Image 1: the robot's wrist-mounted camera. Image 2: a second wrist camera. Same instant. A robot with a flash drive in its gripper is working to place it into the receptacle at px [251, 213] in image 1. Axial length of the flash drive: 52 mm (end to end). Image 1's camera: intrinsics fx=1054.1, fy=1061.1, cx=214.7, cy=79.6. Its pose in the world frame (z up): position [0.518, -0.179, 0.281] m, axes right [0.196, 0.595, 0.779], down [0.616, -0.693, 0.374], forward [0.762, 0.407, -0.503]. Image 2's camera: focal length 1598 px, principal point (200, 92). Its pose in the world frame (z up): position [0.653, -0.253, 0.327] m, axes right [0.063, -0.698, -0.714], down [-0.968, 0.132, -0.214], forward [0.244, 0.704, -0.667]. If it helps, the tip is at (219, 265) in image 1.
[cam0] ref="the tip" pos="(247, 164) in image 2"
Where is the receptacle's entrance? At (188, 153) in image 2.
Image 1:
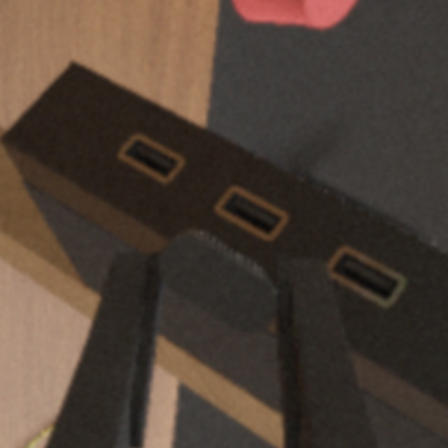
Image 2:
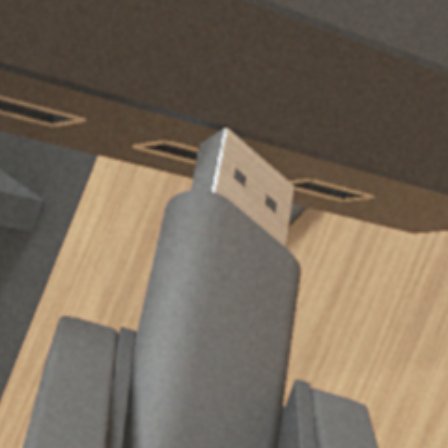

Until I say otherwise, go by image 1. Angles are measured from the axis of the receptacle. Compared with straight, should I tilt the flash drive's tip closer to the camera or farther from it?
Closer to the camera.
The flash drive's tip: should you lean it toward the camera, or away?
toward
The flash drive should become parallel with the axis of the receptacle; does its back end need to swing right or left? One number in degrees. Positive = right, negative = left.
0
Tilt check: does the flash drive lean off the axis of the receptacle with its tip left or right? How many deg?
0°
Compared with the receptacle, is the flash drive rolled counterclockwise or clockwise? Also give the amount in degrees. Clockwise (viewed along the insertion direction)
2° counterclockwise
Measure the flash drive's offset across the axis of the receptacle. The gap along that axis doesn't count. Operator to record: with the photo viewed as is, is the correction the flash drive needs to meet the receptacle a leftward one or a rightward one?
Rightward
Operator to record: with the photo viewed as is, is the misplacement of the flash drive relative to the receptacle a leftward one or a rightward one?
Leftward
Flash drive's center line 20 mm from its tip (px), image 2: (224, 291)
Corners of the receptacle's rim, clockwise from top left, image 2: (139, 146), (165, 142), (235, 160), (209, 164)
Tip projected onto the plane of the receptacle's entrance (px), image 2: (249, 137)
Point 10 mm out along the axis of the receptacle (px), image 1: (242, 185)
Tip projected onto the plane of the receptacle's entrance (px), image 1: (222, 273)
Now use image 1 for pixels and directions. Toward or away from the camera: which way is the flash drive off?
Toward the camera
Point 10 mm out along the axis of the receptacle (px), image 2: (183, 232)
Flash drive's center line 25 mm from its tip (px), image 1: (218, 273)
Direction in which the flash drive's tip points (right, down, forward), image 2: [0.15, -0.67, 0.73]
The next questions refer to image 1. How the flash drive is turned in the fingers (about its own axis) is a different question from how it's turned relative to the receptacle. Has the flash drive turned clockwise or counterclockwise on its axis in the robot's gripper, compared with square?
Clockwise
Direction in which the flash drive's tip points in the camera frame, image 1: [0.01, 0.12, 0.99]
